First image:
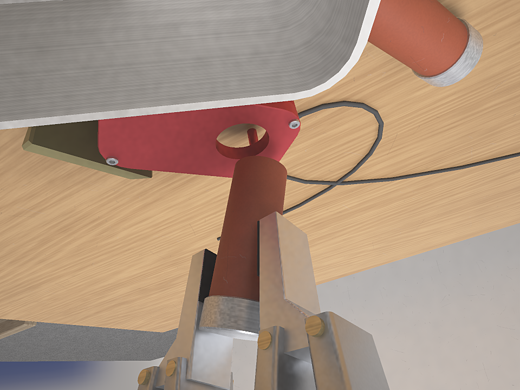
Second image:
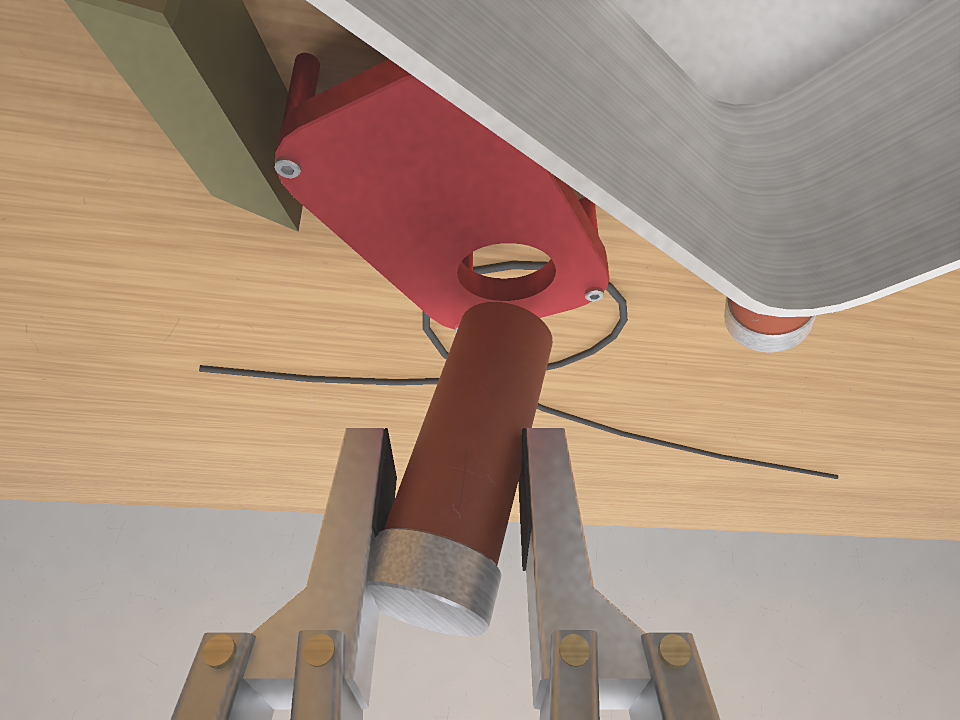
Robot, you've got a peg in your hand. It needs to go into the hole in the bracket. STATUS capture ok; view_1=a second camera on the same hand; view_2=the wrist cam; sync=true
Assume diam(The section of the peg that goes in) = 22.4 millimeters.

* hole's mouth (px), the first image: (242, 142)
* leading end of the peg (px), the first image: (260, 171)
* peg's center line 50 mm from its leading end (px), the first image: (242, 290)
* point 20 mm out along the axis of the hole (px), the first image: (249, 181)
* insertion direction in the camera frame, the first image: [-0.16, -0.85, 0.51]
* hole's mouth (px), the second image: (506, 274)
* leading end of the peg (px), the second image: (506, 334)
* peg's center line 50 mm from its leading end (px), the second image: (444, 532)
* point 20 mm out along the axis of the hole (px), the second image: (508, 350)
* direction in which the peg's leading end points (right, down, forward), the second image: [0.26, -0.78, 0.57]
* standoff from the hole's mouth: 11 mm
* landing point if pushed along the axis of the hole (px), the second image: (505, 296)
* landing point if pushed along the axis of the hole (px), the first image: (256, 151)

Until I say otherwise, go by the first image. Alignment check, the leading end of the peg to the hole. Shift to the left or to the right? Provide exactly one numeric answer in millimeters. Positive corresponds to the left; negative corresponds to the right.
5

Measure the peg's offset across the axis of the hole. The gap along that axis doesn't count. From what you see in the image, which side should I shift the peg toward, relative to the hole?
The left

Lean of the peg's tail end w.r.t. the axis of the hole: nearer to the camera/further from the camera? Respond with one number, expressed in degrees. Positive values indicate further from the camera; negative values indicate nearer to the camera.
1

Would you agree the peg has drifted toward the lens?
No

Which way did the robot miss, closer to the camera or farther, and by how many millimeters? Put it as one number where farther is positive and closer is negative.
+8 mm

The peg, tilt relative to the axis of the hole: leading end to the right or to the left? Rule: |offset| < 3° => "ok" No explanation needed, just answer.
right

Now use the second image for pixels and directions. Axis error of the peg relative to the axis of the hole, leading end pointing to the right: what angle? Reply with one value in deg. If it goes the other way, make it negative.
14

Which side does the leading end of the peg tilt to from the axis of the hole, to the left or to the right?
right
